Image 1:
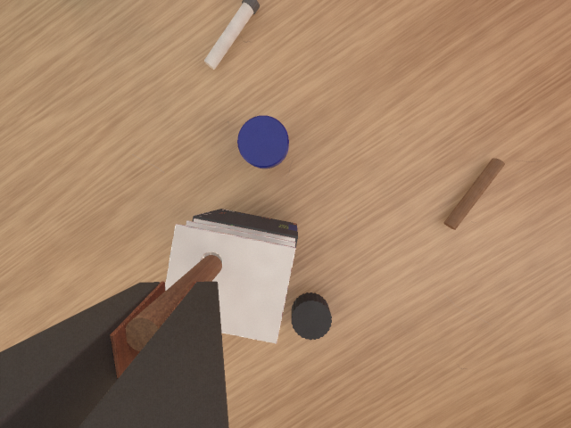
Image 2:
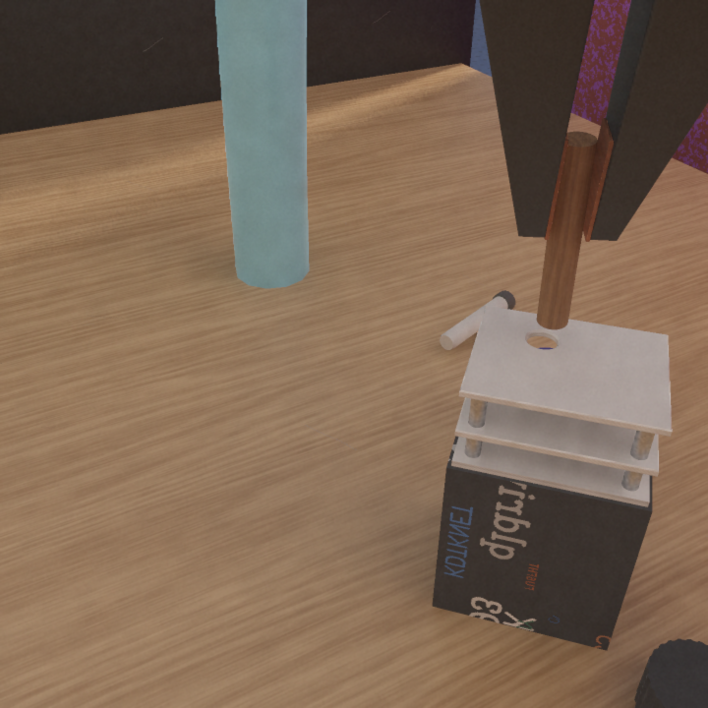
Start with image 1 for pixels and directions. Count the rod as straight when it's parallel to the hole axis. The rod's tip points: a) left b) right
b
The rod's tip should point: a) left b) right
a
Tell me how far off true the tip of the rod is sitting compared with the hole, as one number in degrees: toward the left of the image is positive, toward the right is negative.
-2°
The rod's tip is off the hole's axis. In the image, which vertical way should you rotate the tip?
Down
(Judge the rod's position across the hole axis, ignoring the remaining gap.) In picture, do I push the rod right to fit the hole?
No
